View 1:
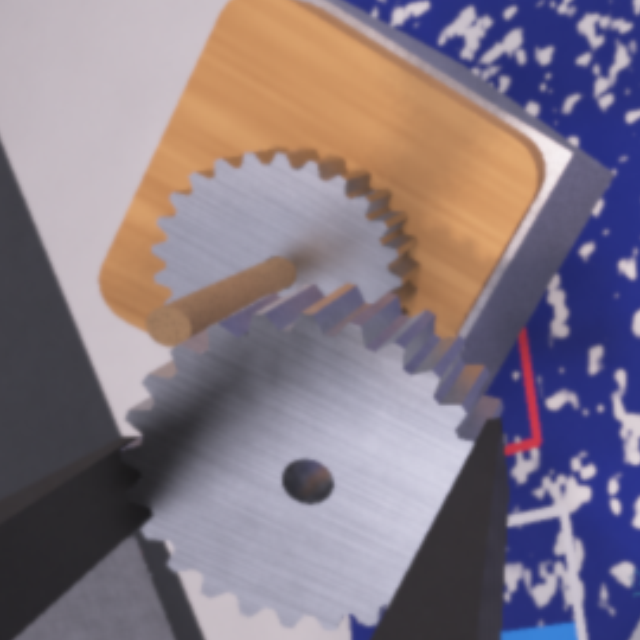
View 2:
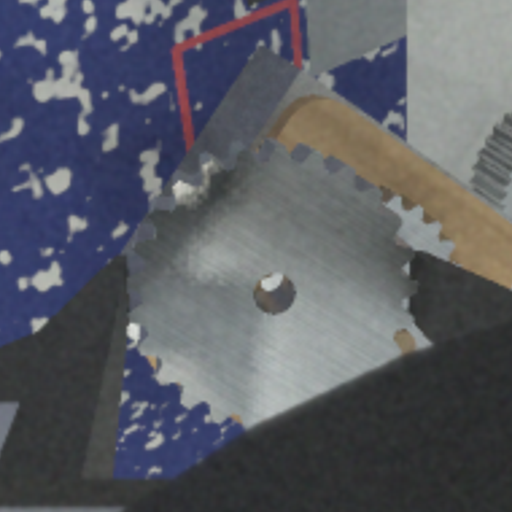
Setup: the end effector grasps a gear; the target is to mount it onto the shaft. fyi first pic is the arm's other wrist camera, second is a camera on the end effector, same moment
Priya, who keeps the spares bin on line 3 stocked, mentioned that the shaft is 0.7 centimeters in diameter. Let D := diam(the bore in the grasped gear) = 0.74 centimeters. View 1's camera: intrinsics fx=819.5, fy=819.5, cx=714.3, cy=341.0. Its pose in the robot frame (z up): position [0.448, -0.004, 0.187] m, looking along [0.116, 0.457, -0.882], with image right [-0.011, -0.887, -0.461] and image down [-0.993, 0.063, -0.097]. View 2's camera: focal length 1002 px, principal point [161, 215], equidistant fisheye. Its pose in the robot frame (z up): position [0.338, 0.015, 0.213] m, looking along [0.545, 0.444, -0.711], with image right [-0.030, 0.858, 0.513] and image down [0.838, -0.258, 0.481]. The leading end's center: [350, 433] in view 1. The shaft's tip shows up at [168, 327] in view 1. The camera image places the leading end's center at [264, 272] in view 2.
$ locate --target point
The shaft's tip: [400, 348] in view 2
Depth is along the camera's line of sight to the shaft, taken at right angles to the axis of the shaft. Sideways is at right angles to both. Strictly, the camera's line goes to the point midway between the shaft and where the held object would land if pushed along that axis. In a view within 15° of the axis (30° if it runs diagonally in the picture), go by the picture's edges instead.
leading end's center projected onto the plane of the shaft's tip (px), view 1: [363, 417]
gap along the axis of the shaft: 7.0 mm
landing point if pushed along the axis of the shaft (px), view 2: [261, 264]
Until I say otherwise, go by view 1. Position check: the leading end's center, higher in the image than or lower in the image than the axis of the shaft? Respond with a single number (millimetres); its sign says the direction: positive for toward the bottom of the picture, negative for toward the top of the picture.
17.1
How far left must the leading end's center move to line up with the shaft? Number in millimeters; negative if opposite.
29.1
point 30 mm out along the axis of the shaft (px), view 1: [44, 388]
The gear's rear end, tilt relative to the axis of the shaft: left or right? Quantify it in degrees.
left, 1 degree
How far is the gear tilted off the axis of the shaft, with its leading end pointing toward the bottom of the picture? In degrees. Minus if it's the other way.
-1
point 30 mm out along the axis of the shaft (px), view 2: [434, 399]
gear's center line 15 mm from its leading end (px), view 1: [314, 473]
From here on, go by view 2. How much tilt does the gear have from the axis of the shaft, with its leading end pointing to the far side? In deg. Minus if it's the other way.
0
